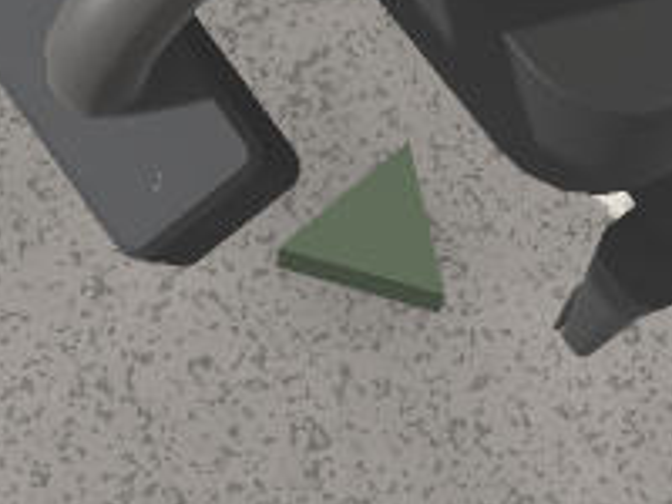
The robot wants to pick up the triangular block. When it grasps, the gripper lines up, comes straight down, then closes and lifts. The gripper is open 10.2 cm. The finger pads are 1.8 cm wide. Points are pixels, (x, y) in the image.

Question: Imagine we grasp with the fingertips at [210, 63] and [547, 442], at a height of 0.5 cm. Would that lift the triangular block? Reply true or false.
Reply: true
